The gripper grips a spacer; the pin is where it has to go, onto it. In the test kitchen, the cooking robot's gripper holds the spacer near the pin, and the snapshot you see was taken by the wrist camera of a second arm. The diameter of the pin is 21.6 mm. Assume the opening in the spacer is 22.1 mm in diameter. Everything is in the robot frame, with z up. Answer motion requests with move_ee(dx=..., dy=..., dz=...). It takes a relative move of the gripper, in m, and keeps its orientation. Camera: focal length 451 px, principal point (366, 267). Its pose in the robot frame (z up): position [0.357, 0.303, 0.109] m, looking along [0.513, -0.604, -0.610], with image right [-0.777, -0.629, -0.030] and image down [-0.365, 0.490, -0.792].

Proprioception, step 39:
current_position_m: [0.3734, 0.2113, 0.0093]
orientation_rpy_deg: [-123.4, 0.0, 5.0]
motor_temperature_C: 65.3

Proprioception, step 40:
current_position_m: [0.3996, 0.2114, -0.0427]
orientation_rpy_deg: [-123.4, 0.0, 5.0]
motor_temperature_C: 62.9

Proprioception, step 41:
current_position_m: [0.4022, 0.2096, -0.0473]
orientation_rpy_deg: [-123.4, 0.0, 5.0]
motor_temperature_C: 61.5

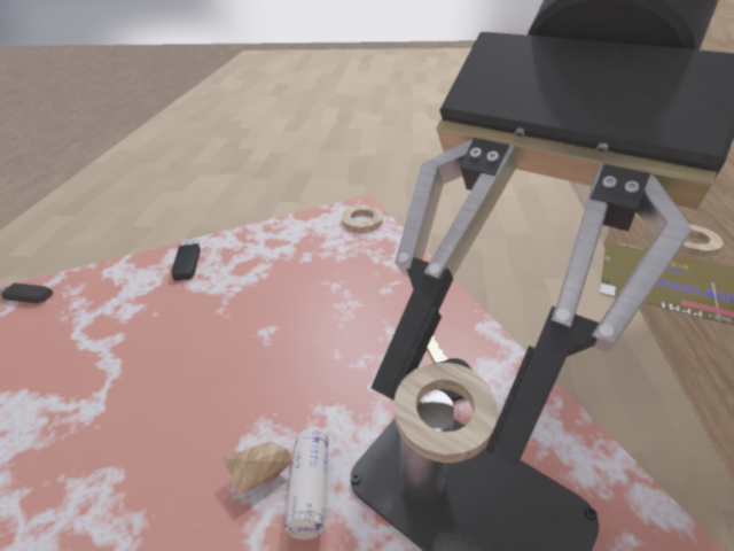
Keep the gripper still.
move_ee(dx=0.0000, dy=0.0000, dz=0.0000)
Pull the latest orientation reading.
[-123.4, 0.0, 5.0]
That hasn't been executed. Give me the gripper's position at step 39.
[0.3734, 0.2113, 0.0093]
